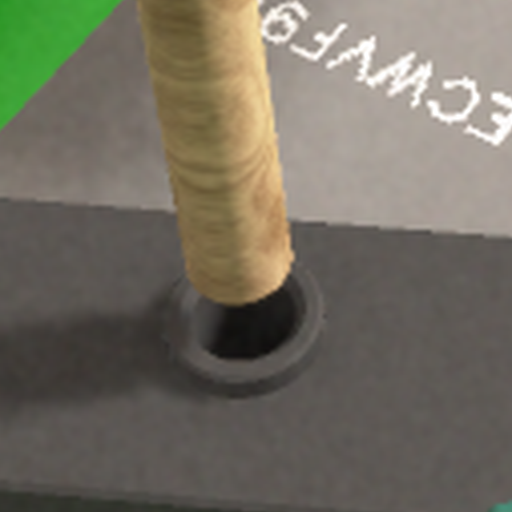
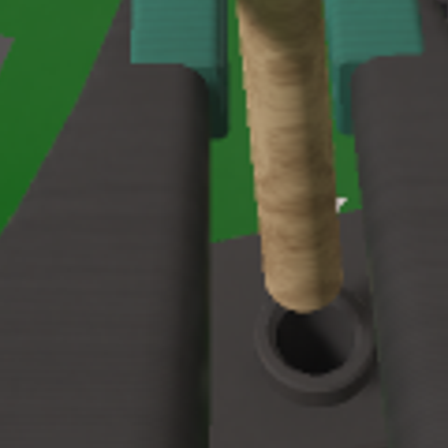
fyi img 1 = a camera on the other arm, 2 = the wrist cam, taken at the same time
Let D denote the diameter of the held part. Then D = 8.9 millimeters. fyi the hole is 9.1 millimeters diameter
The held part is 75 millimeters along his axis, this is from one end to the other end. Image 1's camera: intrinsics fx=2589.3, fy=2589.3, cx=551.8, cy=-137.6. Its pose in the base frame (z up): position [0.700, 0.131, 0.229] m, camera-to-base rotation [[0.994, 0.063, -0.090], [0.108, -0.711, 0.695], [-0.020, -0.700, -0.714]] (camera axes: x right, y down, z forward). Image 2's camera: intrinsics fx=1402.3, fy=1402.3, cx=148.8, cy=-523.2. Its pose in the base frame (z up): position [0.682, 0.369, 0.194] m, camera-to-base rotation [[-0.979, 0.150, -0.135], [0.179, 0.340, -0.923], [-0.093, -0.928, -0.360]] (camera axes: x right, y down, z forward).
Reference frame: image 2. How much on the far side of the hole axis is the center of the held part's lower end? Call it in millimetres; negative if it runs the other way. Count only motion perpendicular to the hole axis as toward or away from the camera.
0.4
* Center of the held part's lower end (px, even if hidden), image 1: (239, 266)
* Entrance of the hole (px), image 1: (242, 311)
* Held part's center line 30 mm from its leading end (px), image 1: (202, 35)
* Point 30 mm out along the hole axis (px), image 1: (202, 90)
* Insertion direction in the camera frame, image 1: [0.02, 0.70, 0.71]
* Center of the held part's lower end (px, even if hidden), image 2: (304, 281)
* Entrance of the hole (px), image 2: (314, 331)
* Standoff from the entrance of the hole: 7.5 mm
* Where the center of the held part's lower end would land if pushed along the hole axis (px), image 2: (307, 328)
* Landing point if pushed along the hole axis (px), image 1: (249, 317)
